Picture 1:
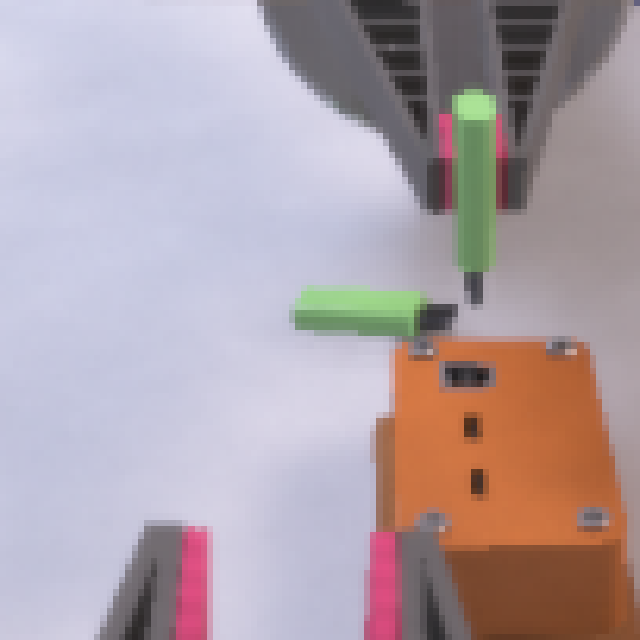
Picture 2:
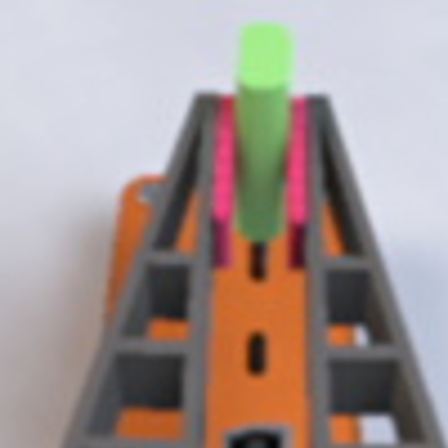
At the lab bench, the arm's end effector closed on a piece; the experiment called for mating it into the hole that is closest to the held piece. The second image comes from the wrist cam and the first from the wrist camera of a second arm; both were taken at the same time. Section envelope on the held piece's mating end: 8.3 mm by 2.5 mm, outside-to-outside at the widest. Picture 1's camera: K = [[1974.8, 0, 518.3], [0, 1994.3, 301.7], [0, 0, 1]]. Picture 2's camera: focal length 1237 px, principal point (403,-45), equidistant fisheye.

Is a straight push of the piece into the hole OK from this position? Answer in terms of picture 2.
Yes. It's lined up and straight, so guide it straight in.
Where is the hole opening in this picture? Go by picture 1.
(472,426)
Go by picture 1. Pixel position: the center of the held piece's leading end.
(473,296)
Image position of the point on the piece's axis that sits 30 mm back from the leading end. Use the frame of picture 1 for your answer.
(474,125)
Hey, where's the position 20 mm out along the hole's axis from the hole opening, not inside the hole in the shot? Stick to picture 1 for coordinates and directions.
(473,322)
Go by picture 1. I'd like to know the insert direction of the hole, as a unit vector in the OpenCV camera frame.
[-0.02, 0.89, 0.45]
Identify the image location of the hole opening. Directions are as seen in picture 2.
(256,353)
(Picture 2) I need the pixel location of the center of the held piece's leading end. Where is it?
(258,244)
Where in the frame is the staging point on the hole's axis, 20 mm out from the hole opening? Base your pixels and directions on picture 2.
(257,267)
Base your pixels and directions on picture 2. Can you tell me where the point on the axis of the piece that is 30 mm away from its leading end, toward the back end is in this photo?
(262,75)
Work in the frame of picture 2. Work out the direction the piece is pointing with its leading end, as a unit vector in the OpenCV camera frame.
[-0.10, 0.81, 0.58]
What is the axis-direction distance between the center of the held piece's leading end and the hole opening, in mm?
24.7 mm
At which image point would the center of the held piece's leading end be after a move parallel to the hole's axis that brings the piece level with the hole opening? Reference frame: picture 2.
(256,353)
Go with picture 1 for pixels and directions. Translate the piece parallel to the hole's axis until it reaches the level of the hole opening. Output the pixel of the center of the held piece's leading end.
(472,426)
